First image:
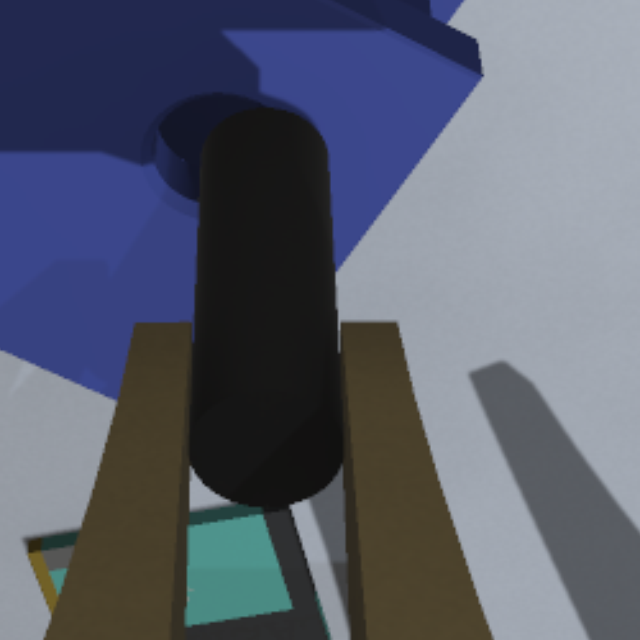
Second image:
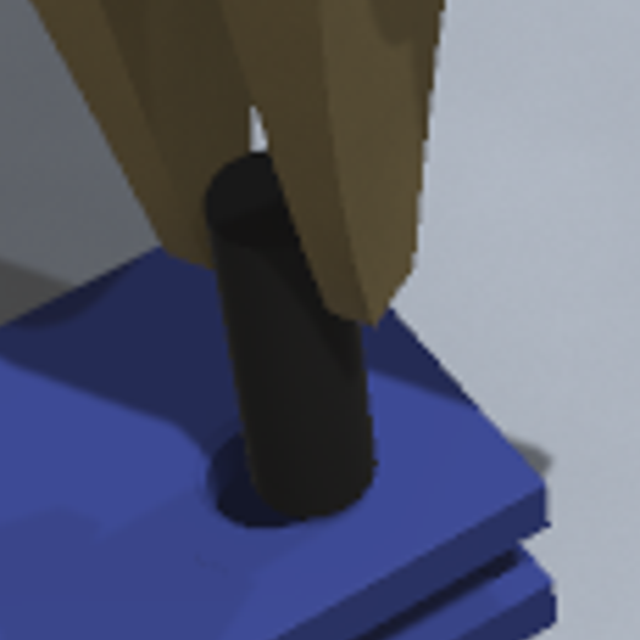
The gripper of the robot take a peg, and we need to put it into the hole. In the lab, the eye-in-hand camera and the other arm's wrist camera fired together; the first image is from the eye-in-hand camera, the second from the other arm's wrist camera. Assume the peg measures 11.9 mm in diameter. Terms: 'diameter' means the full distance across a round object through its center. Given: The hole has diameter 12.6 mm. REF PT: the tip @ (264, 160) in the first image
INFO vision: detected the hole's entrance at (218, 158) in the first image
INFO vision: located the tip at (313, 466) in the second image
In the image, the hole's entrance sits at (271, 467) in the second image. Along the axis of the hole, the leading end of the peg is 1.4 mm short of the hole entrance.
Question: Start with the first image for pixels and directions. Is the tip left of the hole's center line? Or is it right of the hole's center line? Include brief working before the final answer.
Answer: Tip at (264, 160), hole at (218, 158)
Gap along the axis ≈ 1.4 mm
Pushed straight in, it lands at (265, 151)
Its miss has a component of 45.8 px right
Scale that way ≈ 10.71 px/mm
Offset = 45.8 / 10.71 = 4.3 mm
Answer: right
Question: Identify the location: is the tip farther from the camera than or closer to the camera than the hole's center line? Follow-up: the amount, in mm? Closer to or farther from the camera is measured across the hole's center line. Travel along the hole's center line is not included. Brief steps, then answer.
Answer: The first image: tip at (264, 160), hole at (218, 158)
The second image: tip at (313, 466), hole at (271, 467)
Let g be the gap along the axis, d the offset away from the first image's camera, and s the offset to the right in the first image
s ≈ 4.3 mm
In the first image it looks 0.0 mm out along the axis: 0.59 g + 0.8 d - 0.02 s = 0.0
In the second image it looks -0.6 mm out along the axis: 0.64 g - 0.59 d - 0.49 s = -0.6
Solving: g = 1.5 mm, d = -1.0 mm
Answer: 1.0 mm closer
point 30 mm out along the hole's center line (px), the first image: (206, 388)
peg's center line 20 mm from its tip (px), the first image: (265, 308)
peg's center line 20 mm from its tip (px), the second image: (291, 321)
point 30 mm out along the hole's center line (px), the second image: (231, 242)
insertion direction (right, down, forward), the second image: [0.08, 0.75, 0.65]
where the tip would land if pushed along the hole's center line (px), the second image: (315, 475)
